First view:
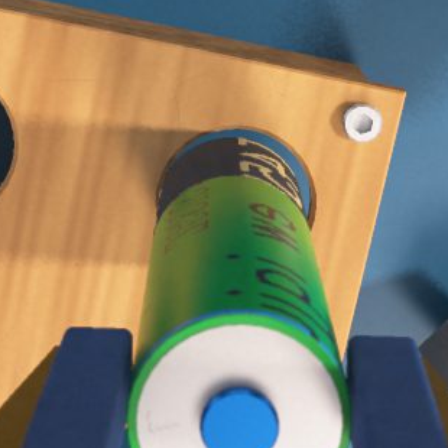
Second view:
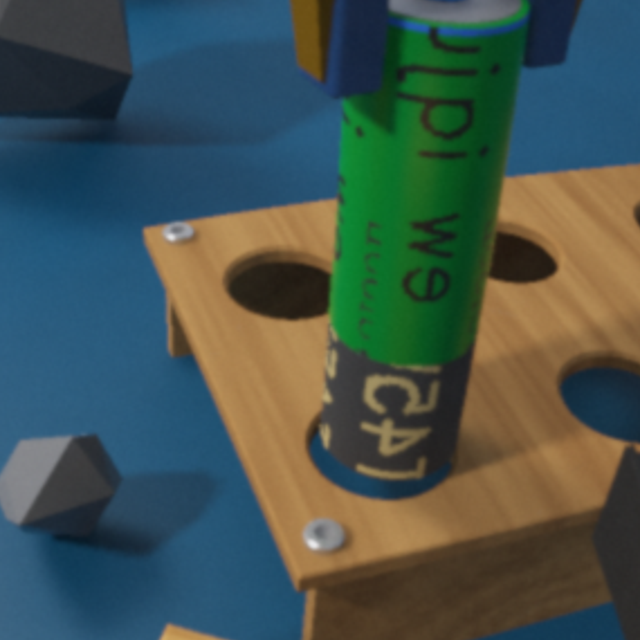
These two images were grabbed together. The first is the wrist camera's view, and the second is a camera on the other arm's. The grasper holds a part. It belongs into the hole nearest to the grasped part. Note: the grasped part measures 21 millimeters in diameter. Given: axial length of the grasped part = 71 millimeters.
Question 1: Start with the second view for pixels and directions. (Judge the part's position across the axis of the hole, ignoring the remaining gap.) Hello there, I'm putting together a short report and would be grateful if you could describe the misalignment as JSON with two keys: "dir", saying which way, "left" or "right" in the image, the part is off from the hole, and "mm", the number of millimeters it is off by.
{"dir": "right", "mm": 0.8}
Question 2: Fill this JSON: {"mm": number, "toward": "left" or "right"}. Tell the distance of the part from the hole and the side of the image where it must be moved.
{"mm": 0.8, "toward": "left"}
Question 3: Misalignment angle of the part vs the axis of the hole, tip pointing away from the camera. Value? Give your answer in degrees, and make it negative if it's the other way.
0
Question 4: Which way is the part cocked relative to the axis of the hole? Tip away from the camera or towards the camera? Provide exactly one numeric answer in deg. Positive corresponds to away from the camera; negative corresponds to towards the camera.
0
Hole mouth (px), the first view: [236, 203]
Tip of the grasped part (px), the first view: [230, 206]
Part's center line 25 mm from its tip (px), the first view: [232, 262]
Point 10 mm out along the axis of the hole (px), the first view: [237, 223]
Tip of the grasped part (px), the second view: [388, 433]
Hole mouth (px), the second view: [382, 444]
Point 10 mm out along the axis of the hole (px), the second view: [388, 395]
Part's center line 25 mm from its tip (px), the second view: [406, 300]
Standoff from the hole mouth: 2.1 mm
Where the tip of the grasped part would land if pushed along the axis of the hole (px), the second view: [387, 443]
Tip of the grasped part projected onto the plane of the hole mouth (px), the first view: [230, 202]
